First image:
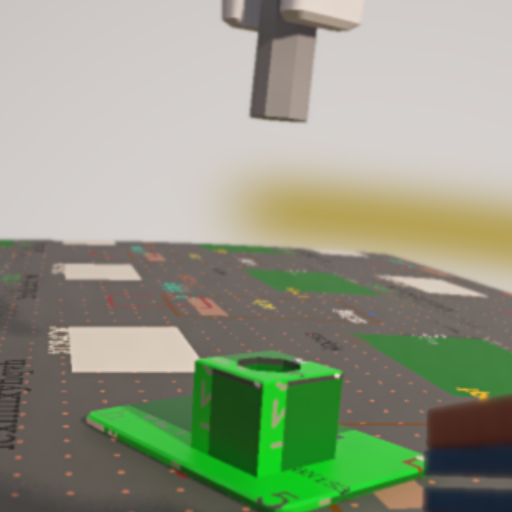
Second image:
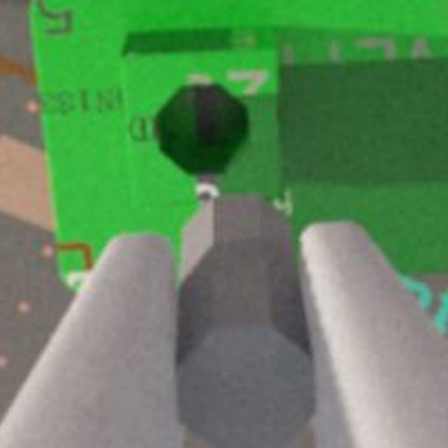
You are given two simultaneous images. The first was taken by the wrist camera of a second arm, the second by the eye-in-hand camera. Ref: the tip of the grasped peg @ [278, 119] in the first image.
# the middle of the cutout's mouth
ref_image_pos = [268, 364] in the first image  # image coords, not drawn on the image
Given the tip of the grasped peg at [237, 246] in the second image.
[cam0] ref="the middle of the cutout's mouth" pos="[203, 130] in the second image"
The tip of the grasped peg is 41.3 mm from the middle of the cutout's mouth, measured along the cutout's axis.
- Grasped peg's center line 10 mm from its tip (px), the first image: [284, 60]
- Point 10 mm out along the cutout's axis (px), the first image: [273, 306]
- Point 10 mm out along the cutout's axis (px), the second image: [203, 152]
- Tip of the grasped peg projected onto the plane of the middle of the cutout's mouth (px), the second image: [231, 130]
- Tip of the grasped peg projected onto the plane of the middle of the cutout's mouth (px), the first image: [257, 360]
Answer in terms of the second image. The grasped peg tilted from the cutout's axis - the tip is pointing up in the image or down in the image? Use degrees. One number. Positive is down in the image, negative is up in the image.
0
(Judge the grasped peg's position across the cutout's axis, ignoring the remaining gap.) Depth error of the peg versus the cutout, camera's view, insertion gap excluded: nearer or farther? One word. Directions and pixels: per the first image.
farther
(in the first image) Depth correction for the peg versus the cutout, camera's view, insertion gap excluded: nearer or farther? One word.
nearer
